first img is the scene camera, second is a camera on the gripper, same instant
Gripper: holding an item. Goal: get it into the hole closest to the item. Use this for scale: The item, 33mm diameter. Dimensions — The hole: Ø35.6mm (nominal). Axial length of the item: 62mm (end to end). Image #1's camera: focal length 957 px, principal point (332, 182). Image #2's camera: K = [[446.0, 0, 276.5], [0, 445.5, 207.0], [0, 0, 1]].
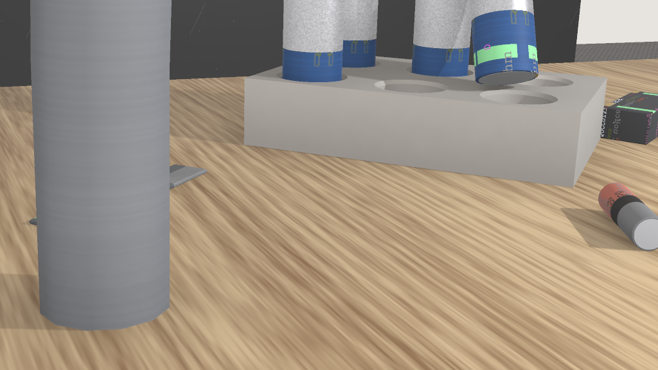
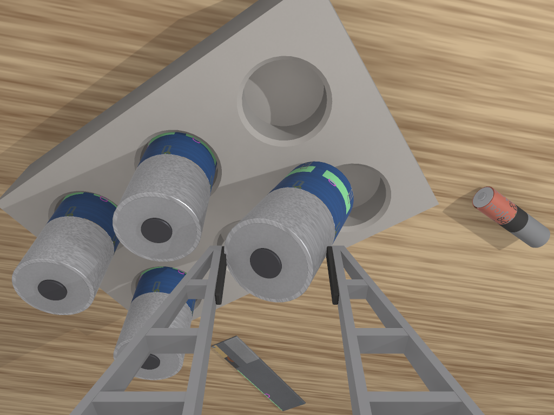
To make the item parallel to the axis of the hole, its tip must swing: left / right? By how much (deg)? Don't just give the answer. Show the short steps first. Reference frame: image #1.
Tip at (506, 78)
30 mm back along its center line: (502, 23)
If it were straight, that would be at (511, 21)
The difference has a component of 9.0 px left
At about 1.93 px/mm, that's 9.0 / 1.93 = 4.7 mm
Its back end leans asin(4.7 / 30) = 9° that way, so its tip points right
So: Left, 9°
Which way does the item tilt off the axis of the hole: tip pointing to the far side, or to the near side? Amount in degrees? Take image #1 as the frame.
Near side, 22°
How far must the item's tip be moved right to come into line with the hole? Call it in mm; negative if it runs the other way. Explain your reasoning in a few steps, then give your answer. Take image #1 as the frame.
Tip at (506, 78), hole at (518, 96)
Gap along the axis ≈ 6.5 mm
Pushed straight in, it lands at (505, 90)
Its miss has a component of 13.2 px left
Scale that way ≈ 1.95 px/mm
Offset = 13.2 / 1.95 = 6.8 mm
So: 6.8
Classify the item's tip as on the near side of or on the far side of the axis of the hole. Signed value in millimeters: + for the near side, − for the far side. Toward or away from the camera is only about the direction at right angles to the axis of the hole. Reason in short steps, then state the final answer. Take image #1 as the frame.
Image #1: tip at (506, 78), hole at (518, 96)
Image #2: tip at (318, 195), hole at (349, 199)
Let g be the gap along the axis, d the offset away from image #1's camera, and s the offset to the right in image #1
s ≈ -6.8 mm
In image #1 it looks 9.2 mm out along the axis: 0.98 g + 0.18 d = 9.2
In image #2 it looks -5.1 mm out along the axis: 0.58 g - 0.72 d - 0.37 s = -5.1
Solving: g = 6.5 mm, d = 15.8 mm
So: -15.8
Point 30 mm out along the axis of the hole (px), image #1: (523, 38)
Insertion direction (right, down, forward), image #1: [-0.03, 0.96, 0.28]
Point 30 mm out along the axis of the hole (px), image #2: (358, 239)
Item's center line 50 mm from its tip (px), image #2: (278, 247)
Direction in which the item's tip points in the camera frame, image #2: [0.37, -0.40, 0.84]
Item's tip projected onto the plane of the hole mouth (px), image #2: (317, 187)
